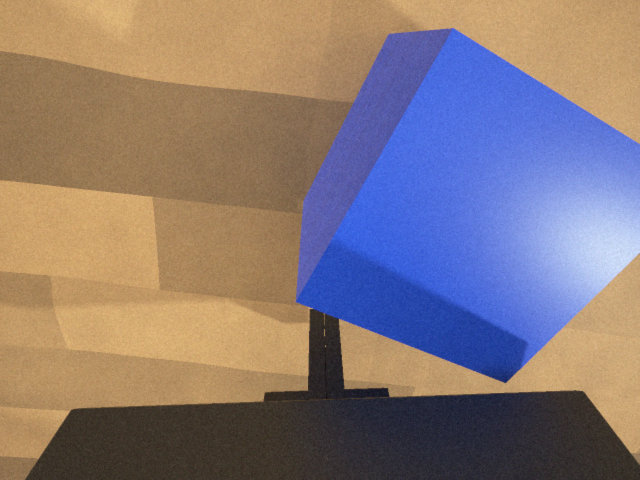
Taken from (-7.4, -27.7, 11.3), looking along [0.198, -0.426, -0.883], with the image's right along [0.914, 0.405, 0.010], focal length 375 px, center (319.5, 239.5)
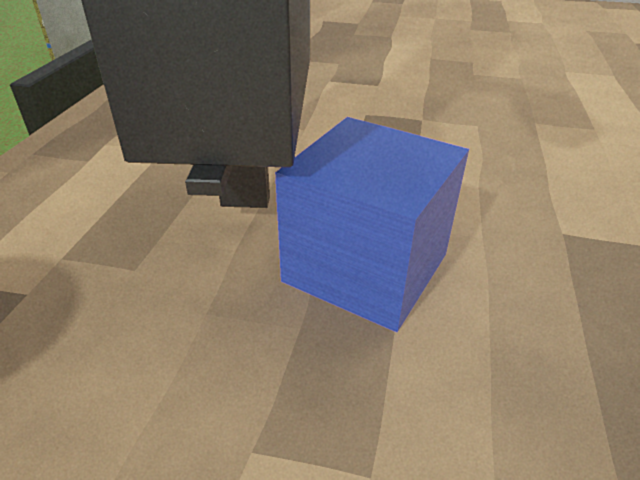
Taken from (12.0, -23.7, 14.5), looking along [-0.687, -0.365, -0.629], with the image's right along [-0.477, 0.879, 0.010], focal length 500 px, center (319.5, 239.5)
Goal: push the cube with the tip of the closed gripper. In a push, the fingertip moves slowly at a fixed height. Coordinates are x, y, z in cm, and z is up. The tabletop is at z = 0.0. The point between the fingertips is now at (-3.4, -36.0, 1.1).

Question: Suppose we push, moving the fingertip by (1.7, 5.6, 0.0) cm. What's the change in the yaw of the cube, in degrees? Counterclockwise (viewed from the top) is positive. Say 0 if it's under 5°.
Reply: 29

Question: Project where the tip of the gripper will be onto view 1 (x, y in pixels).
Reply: (452, 217)

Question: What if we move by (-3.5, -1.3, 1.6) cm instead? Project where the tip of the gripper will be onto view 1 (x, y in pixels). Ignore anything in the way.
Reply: (207, 360)

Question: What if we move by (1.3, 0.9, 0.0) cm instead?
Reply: (369, 324)

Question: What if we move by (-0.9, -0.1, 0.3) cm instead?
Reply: (301, 333)

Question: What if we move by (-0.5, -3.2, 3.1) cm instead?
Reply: (271, 467)
